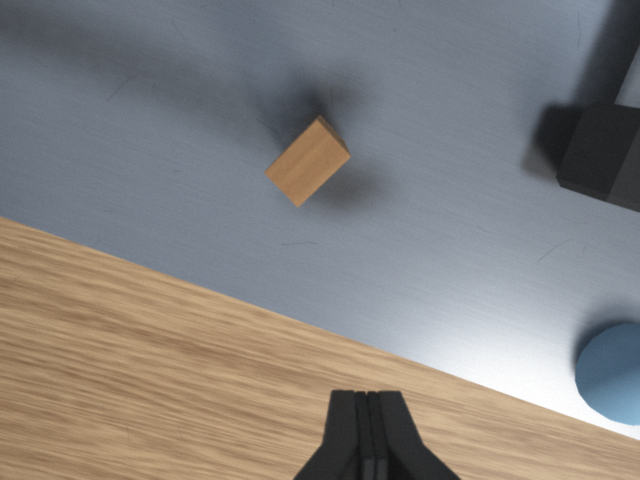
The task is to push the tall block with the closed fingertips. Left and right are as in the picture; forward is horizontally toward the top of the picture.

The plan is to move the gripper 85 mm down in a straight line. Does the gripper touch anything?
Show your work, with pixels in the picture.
Path of the gripper's tip: (365, 410) to (350, 287)
Height above the table: 121 mm to 37 mm
Nothing is in the way.
Answer: No.
